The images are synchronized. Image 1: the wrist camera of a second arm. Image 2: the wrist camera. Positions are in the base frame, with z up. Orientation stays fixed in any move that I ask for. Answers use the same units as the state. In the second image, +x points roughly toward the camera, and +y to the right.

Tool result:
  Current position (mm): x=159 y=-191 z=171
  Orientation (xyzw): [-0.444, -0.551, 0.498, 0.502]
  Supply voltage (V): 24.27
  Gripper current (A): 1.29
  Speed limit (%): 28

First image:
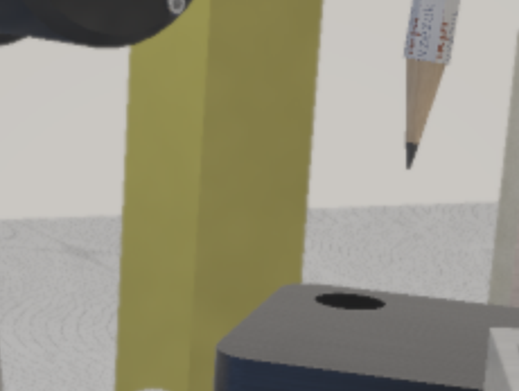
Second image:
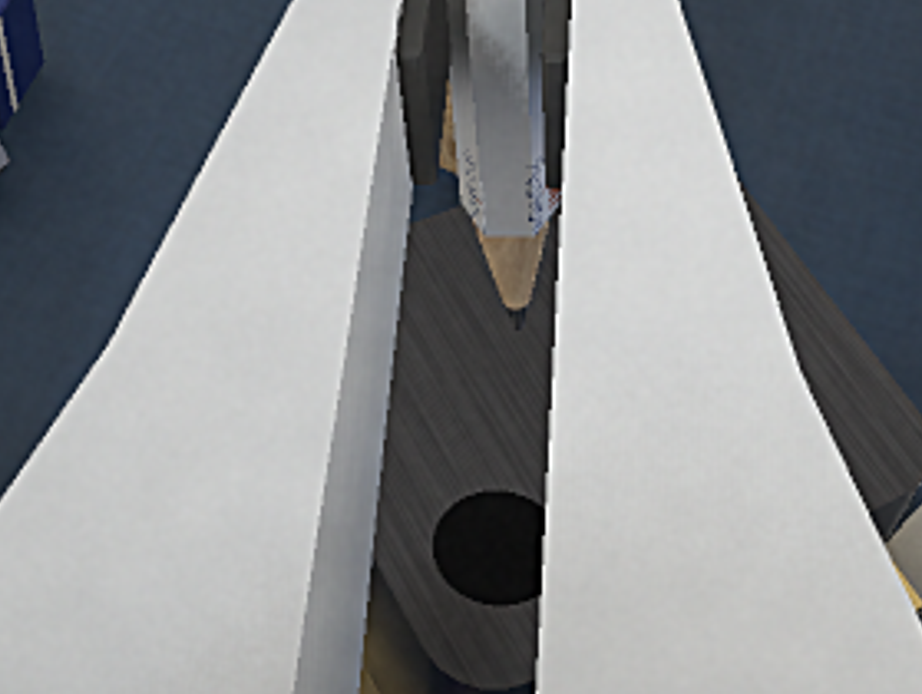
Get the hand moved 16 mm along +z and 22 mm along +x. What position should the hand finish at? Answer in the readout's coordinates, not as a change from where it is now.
x=181 y=-191 z=187
